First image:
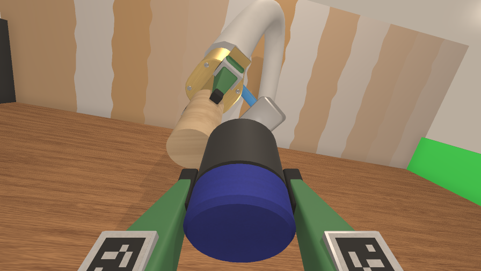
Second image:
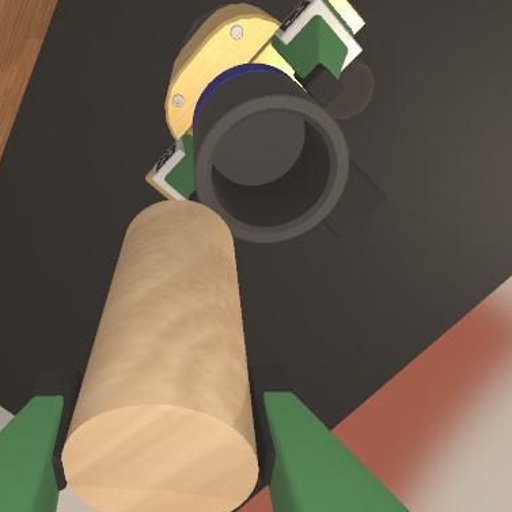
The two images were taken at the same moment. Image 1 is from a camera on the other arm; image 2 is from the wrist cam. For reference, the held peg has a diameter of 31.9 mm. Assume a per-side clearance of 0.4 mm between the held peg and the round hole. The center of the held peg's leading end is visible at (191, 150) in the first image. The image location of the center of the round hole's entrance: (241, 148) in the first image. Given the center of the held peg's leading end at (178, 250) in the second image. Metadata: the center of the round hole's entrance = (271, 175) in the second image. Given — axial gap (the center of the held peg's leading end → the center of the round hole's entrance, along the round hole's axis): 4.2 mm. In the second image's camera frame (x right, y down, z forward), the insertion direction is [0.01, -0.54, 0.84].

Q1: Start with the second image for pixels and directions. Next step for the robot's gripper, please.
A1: Move the held peg 29 mm to the right and 16 mm nearer to the camera. Then push it straight in.
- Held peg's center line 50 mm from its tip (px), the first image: (203, 116)
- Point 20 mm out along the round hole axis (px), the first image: (242, 131)
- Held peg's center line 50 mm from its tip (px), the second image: (168, 371)
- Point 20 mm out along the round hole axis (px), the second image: (283, 204)
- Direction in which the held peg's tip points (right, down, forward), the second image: [0.03, -0.55, 0.83]
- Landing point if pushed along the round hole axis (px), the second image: (178, 243)
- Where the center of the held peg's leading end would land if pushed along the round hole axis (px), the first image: (189, 154)

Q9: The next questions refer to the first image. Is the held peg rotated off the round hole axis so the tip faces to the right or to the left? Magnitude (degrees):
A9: Right, 1.5 degrees

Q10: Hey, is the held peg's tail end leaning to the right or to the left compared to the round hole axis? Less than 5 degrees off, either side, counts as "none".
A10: none
